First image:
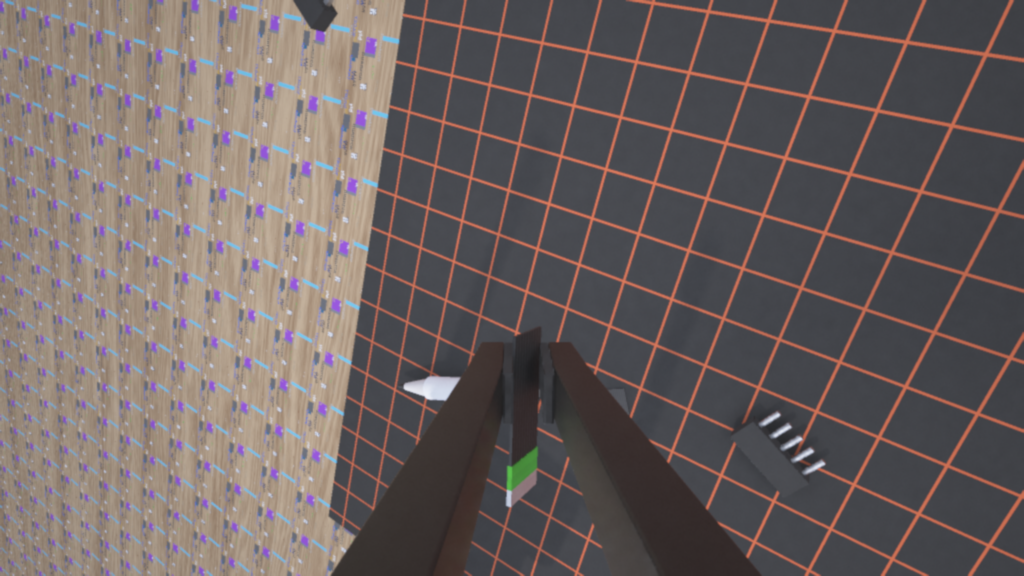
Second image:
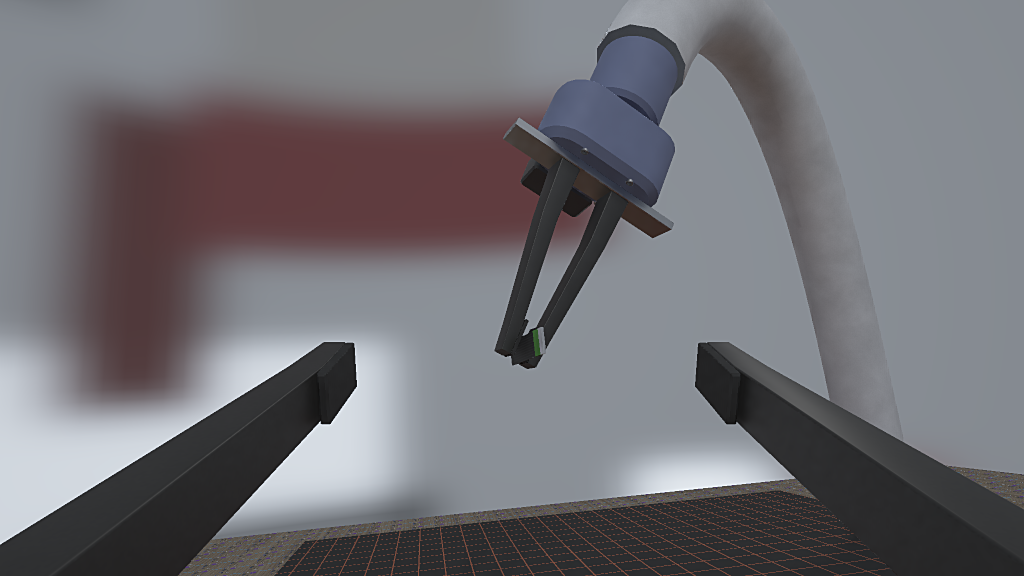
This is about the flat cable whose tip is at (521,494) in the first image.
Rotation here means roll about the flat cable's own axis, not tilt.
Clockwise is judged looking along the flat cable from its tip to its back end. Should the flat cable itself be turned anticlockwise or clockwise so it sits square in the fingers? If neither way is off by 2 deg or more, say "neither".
Clockwise
